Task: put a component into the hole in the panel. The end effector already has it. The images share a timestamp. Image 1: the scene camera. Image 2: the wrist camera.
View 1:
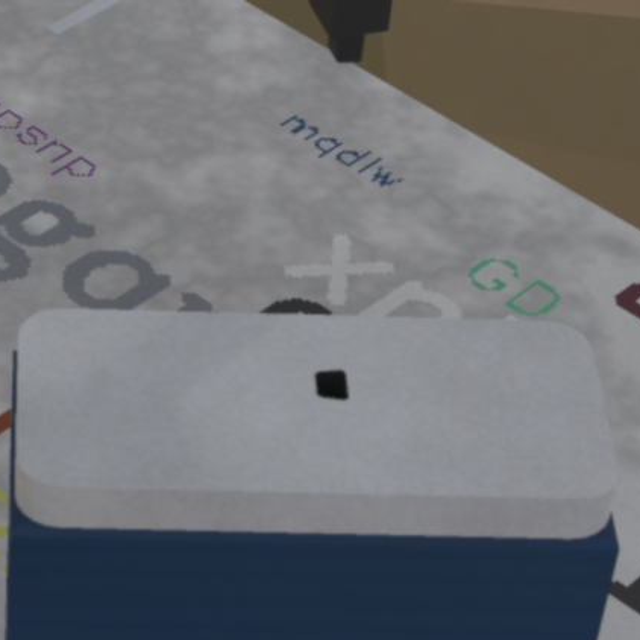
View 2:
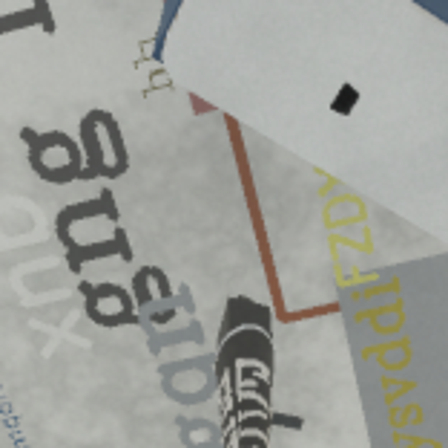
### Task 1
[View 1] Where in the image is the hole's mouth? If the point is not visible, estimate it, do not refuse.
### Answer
(331, 384)
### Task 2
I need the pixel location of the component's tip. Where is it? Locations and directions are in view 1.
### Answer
(343, 52)
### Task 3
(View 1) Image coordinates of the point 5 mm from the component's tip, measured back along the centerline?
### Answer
(347, 17)
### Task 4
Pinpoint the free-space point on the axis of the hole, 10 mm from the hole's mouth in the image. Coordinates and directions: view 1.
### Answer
(340, 318)
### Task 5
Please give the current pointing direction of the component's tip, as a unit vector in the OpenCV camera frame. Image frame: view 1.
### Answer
[-0.04, 0.73, 0.69]
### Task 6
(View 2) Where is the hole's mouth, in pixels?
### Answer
(345, 100)
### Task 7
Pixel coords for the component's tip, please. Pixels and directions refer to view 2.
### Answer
(243, 307)
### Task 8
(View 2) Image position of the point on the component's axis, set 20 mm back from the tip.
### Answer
(244, 365)
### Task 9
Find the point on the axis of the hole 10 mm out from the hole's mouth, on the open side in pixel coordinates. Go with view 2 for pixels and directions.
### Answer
(349, 119)
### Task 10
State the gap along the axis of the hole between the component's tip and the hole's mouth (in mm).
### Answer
24
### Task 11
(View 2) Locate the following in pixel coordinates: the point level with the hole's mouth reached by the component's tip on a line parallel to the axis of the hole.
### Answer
(244, 249)
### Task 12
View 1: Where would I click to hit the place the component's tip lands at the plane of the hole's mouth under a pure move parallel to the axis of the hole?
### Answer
(324, 208)
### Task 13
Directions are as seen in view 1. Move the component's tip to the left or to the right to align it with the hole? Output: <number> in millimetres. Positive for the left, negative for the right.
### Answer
-4
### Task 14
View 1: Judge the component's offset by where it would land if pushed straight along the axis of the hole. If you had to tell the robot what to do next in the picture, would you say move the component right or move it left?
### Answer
I'd say move it right.
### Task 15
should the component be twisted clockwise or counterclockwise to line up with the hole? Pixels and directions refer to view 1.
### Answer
clockwise
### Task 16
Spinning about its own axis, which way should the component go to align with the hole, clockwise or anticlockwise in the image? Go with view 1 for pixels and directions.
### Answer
It should go clockwise.
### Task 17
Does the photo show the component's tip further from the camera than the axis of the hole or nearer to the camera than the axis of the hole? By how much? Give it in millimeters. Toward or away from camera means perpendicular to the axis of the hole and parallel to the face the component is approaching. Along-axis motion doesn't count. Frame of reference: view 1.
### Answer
32 mm further
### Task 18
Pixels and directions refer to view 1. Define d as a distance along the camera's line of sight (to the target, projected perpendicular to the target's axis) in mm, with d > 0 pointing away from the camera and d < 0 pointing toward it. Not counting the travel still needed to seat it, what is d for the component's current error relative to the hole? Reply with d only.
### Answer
32
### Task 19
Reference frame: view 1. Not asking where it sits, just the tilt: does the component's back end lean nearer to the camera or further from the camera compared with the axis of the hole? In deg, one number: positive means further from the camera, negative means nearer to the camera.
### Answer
-1
